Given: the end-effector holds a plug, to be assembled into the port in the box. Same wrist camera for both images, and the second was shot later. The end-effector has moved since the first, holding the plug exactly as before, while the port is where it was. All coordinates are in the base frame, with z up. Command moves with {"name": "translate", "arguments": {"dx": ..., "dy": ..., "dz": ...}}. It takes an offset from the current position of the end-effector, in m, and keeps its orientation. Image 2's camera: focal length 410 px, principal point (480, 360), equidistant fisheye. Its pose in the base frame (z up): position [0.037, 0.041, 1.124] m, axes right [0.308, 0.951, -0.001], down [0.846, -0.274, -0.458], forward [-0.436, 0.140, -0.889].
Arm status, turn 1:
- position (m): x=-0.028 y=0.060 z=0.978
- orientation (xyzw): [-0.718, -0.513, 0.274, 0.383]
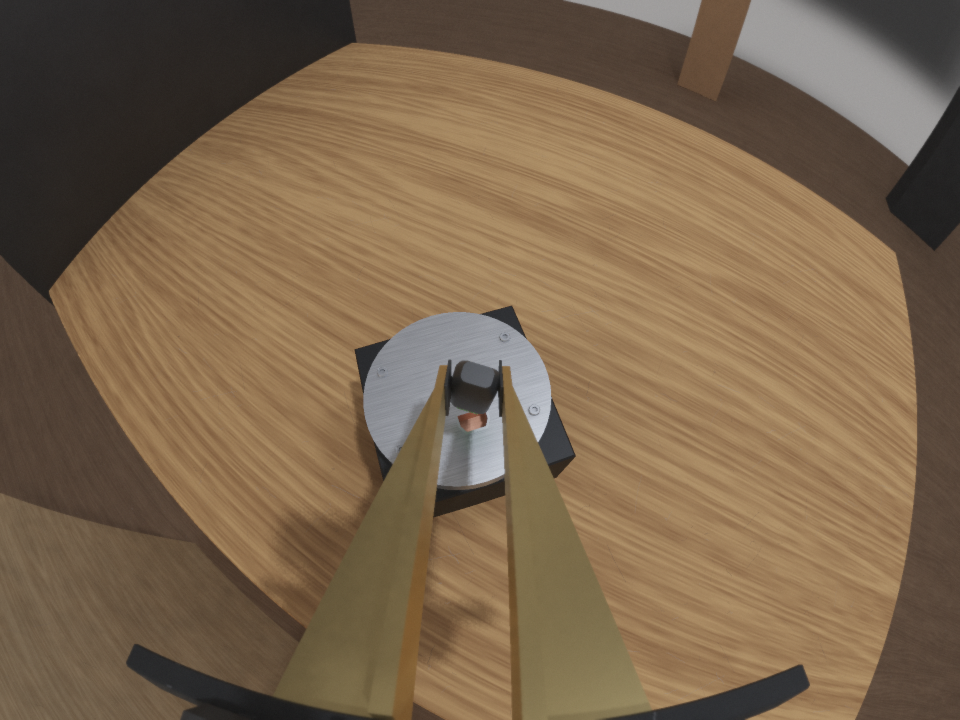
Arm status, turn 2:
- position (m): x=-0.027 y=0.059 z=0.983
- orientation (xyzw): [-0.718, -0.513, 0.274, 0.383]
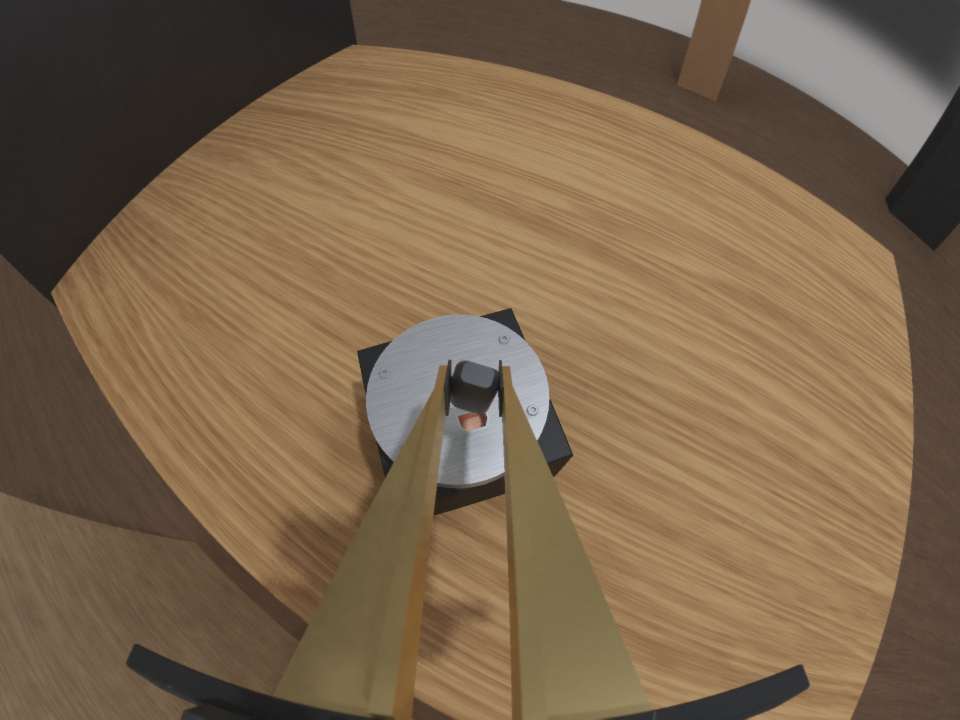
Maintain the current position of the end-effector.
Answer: {"name": "translate", "arguments": {"dx": 0.000, "dy": 0.000, "dz": 0.000}}
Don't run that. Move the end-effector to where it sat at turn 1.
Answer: {"name": "translate", "arguments": {"dx": -0.001, "dy": 0.001, "dz": -0.005}}
